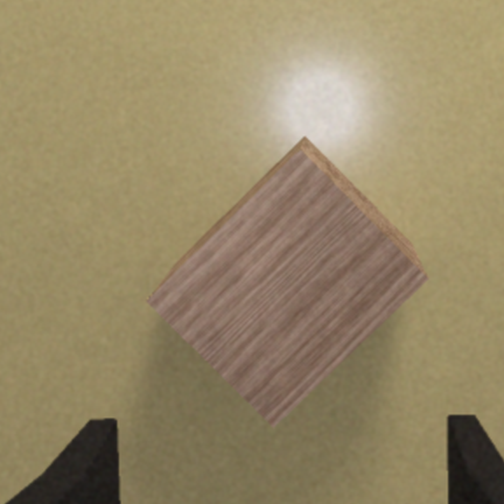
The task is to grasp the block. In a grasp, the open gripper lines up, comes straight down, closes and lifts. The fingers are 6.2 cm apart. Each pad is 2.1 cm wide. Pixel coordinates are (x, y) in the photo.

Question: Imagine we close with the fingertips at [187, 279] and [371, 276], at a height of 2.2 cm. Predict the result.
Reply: A finger hits the block on the way in.
